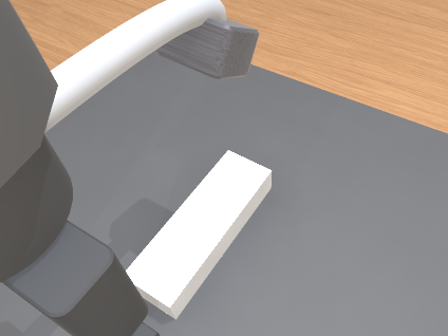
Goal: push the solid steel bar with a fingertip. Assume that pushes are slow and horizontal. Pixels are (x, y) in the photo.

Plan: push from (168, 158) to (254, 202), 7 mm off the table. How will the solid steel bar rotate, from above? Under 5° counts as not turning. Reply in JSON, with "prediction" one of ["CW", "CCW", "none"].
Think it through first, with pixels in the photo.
In the photo, it goes mostly right.
The center of mass is at (204, 227).
The push's line passes above the center of mass.
Pushing right, above the center of mass, turns it clockwise.
Answer: {"prediction": "CW"}
